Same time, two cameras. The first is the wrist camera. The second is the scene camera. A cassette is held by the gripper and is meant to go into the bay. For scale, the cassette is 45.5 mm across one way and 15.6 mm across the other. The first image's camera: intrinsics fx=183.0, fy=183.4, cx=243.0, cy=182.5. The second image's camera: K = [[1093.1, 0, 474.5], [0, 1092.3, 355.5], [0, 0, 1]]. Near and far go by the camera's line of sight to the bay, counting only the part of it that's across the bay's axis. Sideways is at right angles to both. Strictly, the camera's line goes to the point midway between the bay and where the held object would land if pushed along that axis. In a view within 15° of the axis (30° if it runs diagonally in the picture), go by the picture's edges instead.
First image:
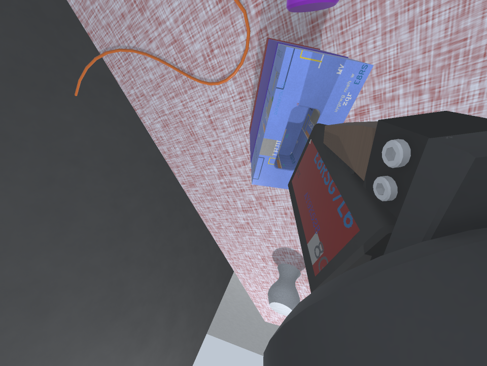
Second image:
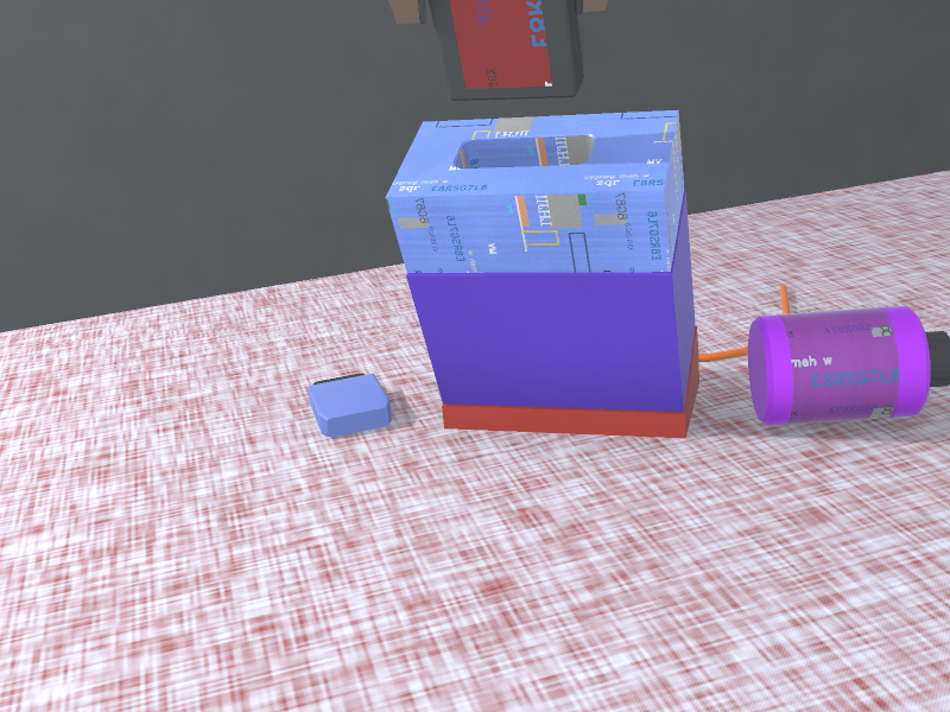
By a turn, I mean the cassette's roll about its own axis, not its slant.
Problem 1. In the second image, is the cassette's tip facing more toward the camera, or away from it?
away
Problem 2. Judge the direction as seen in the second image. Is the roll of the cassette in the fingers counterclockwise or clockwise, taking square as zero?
clockwise
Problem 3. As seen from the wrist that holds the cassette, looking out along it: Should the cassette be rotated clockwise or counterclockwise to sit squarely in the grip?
counterclockwise
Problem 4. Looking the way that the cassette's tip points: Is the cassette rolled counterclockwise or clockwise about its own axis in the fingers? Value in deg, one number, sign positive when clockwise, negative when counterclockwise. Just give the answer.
19.1
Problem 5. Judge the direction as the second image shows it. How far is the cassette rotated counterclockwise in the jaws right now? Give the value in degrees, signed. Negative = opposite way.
-19.1
